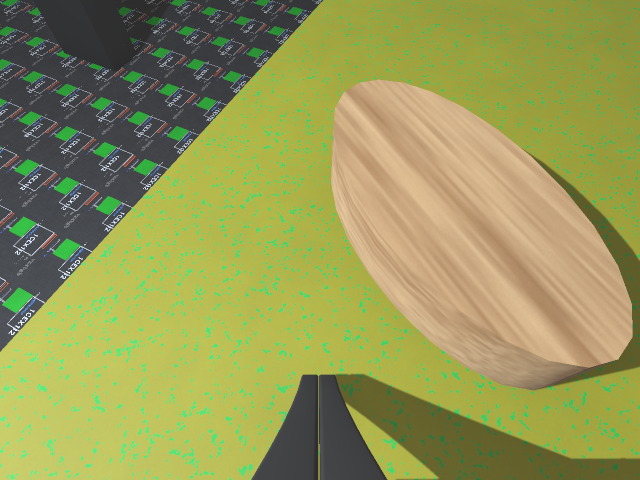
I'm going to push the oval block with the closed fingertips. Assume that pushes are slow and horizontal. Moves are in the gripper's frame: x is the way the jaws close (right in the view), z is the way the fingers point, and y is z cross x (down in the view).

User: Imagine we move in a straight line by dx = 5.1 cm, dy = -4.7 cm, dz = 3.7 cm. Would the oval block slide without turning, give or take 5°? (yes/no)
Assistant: yes
